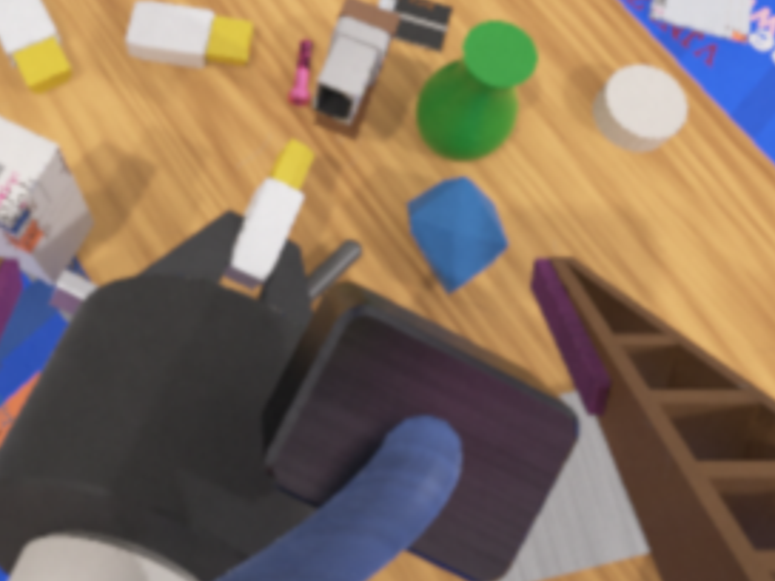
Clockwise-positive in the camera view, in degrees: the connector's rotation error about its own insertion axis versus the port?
12°
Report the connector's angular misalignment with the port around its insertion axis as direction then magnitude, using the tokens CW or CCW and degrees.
CW 12
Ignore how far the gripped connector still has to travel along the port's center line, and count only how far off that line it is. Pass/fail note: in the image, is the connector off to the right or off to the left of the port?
Off to the left
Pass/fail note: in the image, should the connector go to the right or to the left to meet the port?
To the right
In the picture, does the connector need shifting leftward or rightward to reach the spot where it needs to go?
It needs shifting rightward.
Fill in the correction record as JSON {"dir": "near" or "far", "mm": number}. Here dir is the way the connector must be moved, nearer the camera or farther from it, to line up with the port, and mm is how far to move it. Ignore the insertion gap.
{"dir": "near", "mm": 32.0}
